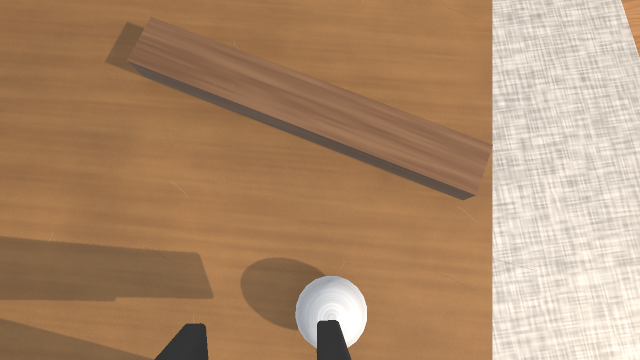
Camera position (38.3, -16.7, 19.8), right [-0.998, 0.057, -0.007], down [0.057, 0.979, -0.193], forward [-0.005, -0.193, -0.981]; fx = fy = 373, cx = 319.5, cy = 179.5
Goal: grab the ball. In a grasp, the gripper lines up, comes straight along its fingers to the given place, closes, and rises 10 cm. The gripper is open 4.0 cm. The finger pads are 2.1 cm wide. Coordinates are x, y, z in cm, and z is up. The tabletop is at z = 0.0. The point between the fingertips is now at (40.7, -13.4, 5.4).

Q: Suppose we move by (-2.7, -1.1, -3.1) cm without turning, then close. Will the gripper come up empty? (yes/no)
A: no
